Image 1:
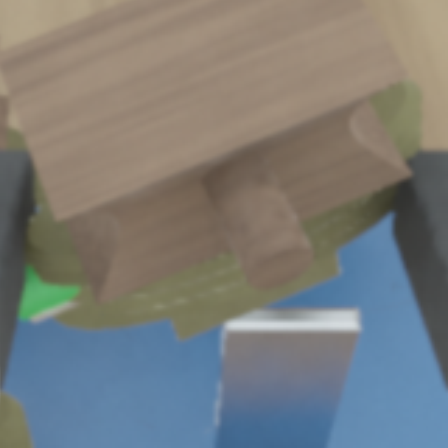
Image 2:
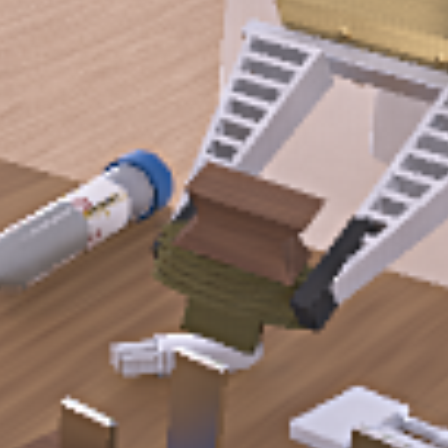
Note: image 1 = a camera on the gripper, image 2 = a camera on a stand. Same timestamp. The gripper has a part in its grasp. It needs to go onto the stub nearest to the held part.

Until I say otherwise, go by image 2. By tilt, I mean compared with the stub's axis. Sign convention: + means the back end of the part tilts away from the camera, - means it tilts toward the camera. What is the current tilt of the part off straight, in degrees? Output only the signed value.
-5

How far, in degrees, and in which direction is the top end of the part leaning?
8° to the right

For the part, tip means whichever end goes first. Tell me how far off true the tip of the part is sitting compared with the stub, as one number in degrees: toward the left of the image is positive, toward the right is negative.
8°

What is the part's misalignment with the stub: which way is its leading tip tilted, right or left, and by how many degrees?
Left, 8 degrees

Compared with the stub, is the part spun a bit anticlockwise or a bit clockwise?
anticlockwise

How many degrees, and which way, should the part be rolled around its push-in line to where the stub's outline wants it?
20° clockwise.

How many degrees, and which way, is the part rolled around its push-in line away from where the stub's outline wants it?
20° counterclockwise.

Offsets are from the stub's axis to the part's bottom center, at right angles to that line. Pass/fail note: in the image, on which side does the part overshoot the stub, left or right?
Right

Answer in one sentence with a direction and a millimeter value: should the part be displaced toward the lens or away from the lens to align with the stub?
It should be displaced 3.8 mm away from the lens.

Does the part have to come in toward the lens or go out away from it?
out

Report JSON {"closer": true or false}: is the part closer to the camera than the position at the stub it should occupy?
{"closer": true}

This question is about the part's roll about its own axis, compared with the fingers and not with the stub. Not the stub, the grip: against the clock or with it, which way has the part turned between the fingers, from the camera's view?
against

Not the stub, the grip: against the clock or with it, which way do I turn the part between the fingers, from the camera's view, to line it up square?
with
